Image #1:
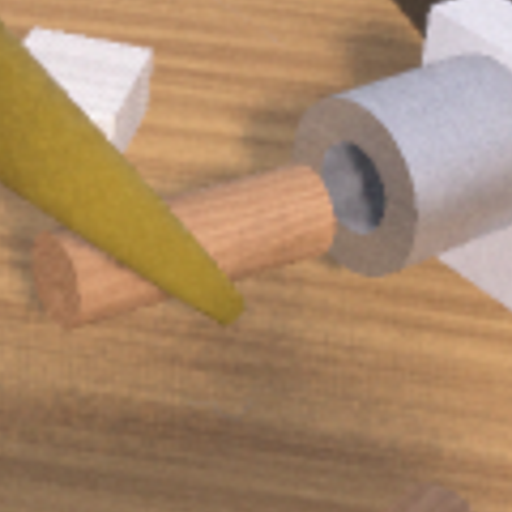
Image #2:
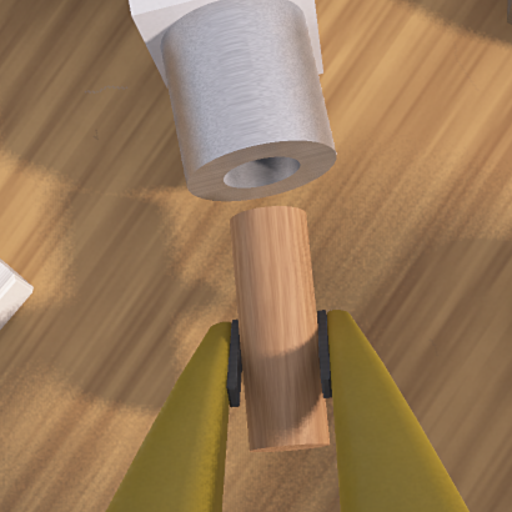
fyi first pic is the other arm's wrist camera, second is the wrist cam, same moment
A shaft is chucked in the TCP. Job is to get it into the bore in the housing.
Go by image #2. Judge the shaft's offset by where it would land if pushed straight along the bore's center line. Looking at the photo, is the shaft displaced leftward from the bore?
Yes

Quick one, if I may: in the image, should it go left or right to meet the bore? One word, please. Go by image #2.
right

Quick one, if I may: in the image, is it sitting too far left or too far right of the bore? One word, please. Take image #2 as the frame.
left

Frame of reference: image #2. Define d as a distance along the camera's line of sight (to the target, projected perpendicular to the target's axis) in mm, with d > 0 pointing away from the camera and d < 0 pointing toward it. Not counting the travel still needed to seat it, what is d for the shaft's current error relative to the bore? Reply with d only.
2

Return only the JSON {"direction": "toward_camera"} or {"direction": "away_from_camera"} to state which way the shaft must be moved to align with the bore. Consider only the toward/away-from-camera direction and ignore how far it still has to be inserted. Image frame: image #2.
{"direction": "toward_camera"}

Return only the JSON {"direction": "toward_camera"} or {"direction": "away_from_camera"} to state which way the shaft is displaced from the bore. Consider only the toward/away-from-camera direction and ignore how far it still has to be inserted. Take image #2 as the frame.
{"direction": "away_from_camera"}

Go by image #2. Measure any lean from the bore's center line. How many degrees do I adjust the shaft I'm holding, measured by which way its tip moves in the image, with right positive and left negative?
-6.1°
